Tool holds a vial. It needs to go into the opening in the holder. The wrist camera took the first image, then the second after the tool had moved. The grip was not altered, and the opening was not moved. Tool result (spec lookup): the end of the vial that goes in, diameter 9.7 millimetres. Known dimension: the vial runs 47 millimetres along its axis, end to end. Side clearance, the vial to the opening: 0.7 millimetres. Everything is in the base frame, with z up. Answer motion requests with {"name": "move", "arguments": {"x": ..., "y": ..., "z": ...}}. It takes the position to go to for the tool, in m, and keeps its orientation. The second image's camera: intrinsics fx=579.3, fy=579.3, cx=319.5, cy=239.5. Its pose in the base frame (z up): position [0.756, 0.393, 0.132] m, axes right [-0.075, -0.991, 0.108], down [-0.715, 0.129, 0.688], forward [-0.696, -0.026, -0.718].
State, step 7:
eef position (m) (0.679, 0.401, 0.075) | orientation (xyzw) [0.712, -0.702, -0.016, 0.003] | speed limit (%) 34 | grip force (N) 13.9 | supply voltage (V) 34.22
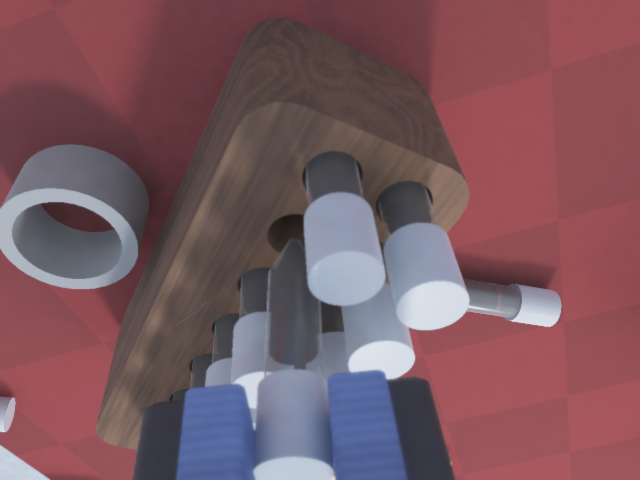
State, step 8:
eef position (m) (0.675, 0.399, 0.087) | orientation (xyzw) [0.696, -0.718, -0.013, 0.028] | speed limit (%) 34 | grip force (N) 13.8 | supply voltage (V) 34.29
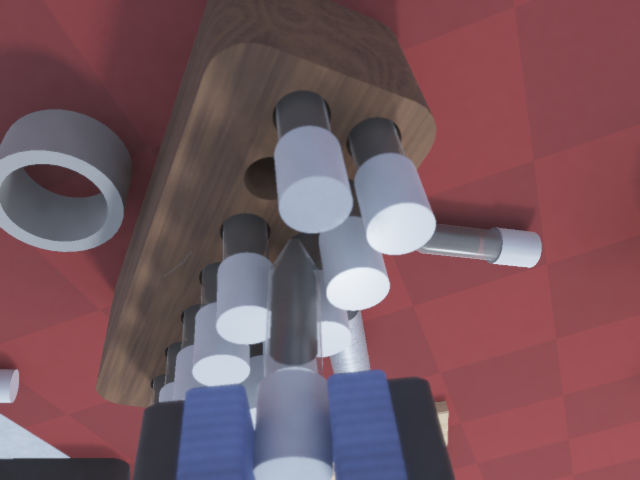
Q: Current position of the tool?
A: (0.675, 0.399, 0.087)
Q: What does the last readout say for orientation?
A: [0.696, -0.718, -0.013, 0.028]
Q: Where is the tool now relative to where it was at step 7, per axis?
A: (-0.004, -0.002, 0.012)
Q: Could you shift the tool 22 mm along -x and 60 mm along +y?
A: {"name": "move", "arguments": {"x": 0.653, "y": 0.459, "z": 0.087}}
